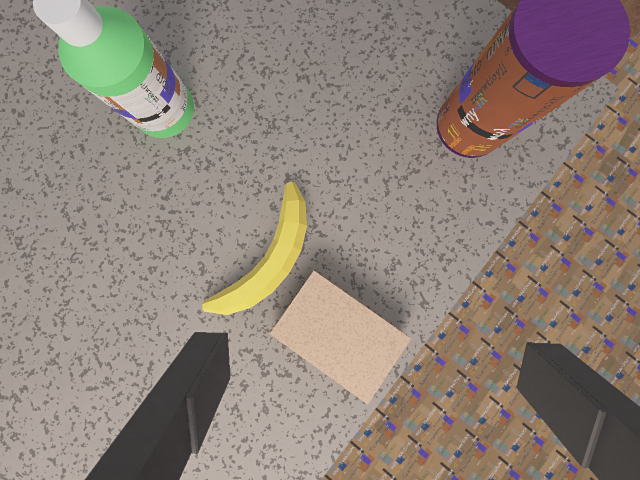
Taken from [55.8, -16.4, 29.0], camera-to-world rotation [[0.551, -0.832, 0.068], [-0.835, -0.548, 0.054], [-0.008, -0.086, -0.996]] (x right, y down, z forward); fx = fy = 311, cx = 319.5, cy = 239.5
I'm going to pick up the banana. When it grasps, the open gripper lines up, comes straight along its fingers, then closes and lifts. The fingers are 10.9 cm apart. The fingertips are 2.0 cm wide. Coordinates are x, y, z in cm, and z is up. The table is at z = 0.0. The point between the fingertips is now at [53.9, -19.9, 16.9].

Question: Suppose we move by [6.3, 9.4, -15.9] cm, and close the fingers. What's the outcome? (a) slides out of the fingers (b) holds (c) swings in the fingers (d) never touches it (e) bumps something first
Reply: b

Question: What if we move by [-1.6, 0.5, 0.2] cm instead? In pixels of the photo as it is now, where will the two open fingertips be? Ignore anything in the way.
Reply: [192, 388] and [491, 398]

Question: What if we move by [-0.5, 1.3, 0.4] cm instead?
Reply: [190, 348] and [489, 358]

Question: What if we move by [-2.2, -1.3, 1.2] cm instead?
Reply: [212, 443] and [542, 455]

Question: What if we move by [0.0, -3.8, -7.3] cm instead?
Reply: [317, 356] and [498, 362]
